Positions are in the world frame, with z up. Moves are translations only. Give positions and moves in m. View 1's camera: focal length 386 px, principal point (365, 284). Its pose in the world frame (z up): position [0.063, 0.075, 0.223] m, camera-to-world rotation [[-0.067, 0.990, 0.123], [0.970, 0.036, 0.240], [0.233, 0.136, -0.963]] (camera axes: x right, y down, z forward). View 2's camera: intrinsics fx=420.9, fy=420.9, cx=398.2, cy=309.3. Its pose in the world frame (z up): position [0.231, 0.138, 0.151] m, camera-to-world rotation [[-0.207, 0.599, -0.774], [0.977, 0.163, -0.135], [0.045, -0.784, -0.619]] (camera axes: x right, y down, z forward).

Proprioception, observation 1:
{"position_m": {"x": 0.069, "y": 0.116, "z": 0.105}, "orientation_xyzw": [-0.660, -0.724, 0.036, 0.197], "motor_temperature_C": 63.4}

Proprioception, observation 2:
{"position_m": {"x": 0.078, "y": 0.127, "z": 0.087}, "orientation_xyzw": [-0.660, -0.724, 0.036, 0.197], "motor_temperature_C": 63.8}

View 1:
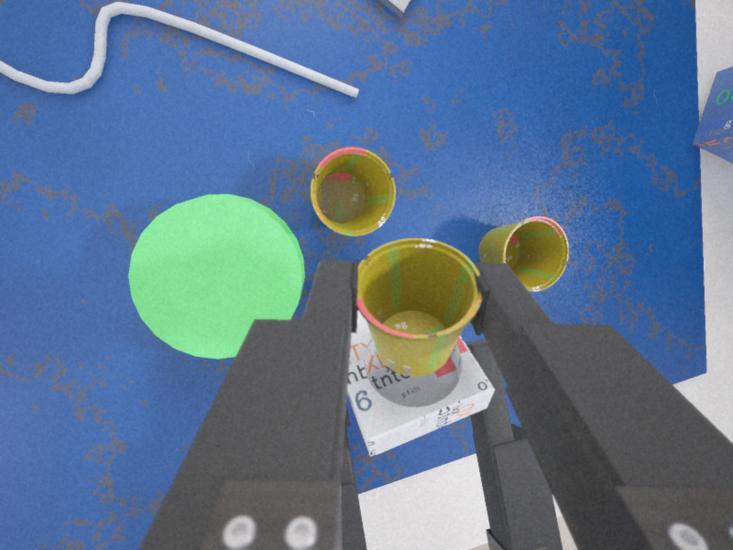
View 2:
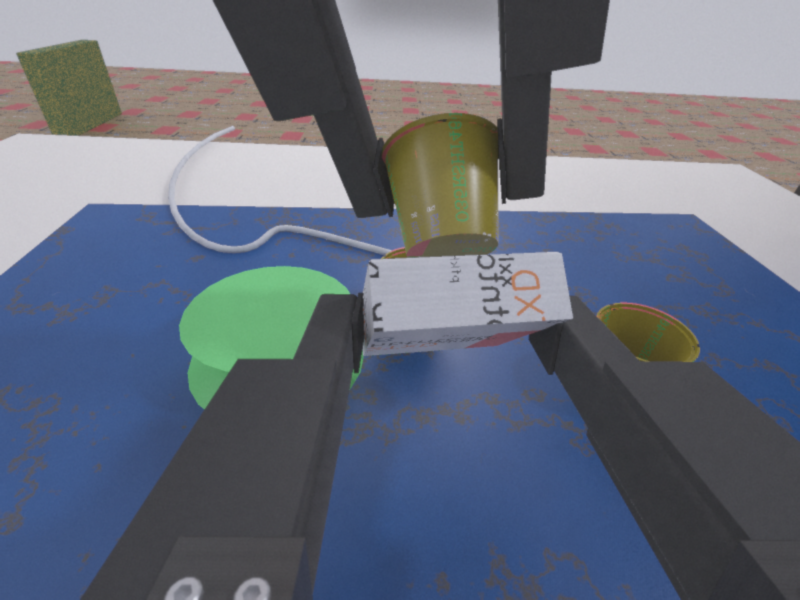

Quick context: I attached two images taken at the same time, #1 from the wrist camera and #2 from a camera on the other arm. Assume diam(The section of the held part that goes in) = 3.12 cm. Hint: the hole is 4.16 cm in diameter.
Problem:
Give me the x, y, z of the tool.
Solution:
{"x": 0.078, "y": 0.127, "z": 0.087}
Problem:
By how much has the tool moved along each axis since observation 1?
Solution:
{"x": 0.009, "y": 0.011, "z": -0.018}
